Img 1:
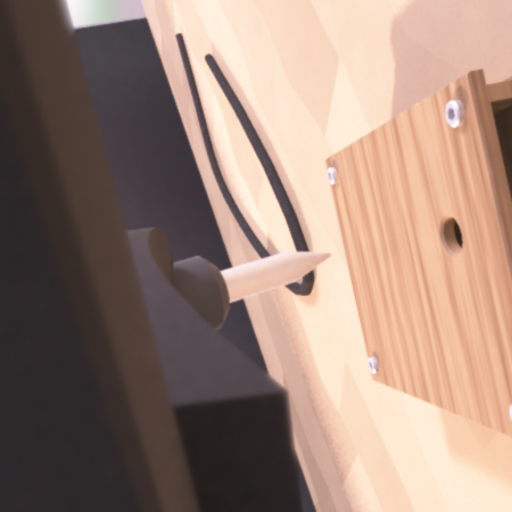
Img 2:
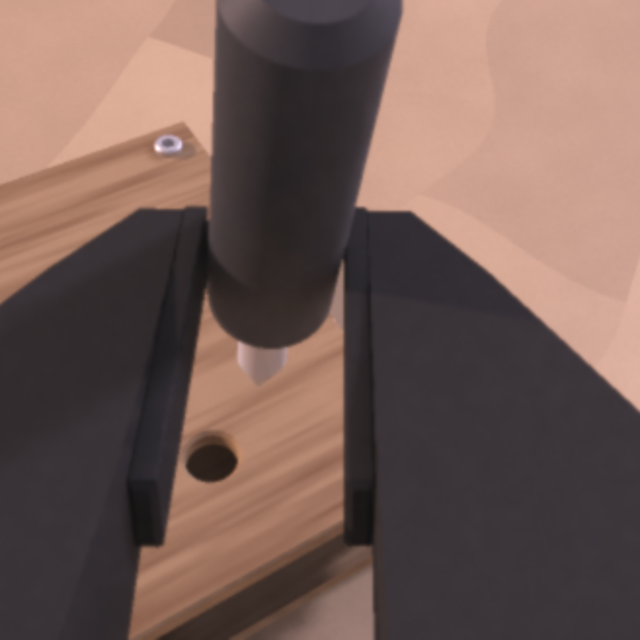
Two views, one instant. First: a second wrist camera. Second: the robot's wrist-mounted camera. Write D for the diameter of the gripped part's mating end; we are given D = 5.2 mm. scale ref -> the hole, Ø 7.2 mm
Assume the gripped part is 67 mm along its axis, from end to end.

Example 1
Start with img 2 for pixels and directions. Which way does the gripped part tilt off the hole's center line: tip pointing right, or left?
Left
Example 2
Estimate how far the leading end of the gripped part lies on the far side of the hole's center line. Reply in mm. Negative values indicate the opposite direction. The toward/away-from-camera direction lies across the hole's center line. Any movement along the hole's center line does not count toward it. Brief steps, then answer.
Img 2: tip at [258, 383], hole at [211, 456]
Img 1: tip at [329, 254], hole at [450, 235]
Let g be the gap along the axis, d the offset away from img 2's camera, and s the offset to the right in img 2
s ≈ 5.8 mm
In img 2 it looks 7.5 mm out along the axis: 0.52 g + 0.85 d - 0.03 s = 7.5
In img 1 it looks 19.6 mm out along the axis: 0.89 g + 0.41 d - 0.23 s = 19.6
Solving: g = 27.0 mm, d = -7.5 mm
Final answer: -7.5
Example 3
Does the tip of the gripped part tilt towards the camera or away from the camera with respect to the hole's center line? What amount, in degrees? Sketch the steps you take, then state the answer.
If it were straight, the gripped part would be seen about 35° from end-on
It's seen about 22° from end-on
Its tail end leans 35 - 22 = 13° towards the camera, so its tip points away from the camera
Final answer: Away, 13°
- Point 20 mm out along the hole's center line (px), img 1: [352, 258]
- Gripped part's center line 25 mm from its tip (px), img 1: [195, 296]
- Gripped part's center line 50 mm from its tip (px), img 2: [292, 129]
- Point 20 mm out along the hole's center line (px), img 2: [207, 367]
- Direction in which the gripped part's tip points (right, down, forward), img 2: [-0.15, 0.54, 0.83]
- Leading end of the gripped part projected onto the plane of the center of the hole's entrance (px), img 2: [257, 505]
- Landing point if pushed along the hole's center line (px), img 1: [474, 222]
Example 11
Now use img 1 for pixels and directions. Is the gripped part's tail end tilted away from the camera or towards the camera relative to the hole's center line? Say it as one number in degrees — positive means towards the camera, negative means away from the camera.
13
